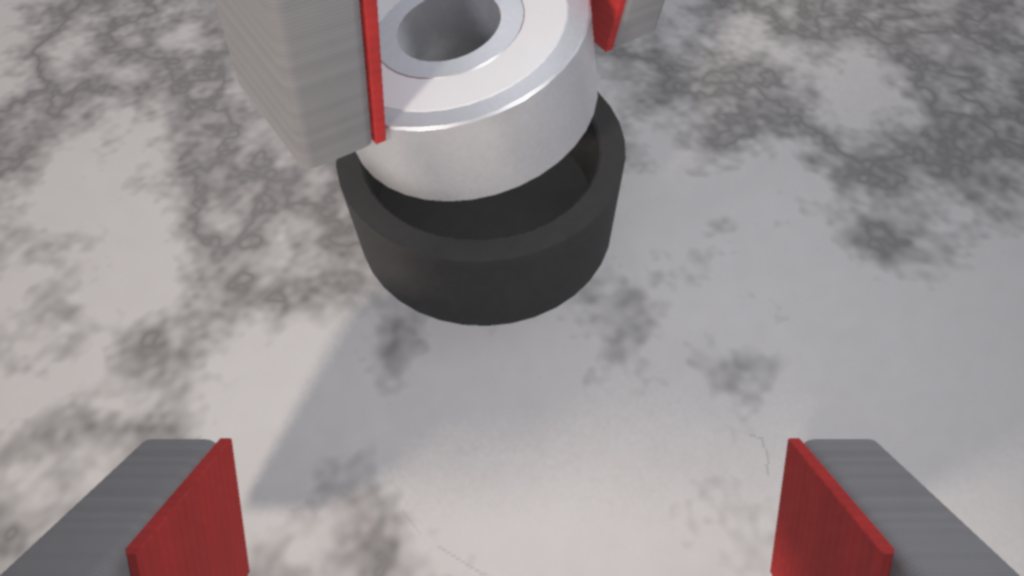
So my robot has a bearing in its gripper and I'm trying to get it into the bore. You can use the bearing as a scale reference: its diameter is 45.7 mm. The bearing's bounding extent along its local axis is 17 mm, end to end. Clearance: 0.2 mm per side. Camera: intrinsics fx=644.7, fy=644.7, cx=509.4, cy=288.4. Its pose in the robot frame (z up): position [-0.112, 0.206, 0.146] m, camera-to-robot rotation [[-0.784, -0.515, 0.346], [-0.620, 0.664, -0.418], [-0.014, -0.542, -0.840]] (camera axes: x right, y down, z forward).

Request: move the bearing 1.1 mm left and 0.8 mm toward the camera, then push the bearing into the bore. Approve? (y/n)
No. That move goes the wrong way. Tilt the bearing's rear end 10 degrees right, pivoting on its lower end. Shift the bearing 1.1 mm right and 0.8 mm toward the camera. Then guide it straight in.

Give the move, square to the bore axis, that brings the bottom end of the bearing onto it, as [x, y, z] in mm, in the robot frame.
[-1.4, -0.2, 0.0]

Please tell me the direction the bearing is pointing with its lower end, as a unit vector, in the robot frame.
[-0.11, -0.12, -0.99]

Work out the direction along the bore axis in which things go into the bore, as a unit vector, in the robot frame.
[0.00, 0.00, -1.00]

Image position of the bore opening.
(480,144)

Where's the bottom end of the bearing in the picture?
(471,102)

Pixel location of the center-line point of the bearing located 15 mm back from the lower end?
(450,32)

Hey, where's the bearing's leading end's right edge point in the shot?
(595,77)

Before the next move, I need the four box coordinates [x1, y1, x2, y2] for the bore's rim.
[363, 67, 599, 238]

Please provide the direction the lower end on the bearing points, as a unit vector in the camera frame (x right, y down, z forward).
[0.18, 0.51, 0.84]

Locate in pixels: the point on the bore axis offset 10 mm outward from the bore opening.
(478,103)

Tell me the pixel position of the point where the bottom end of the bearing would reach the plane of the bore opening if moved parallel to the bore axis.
(474,141)

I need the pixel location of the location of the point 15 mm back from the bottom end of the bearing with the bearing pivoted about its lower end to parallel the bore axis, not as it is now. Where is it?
(465,29)

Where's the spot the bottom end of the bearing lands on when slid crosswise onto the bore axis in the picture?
(478,104)

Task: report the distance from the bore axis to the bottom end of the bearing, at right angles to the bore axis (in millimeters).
1.4 mm
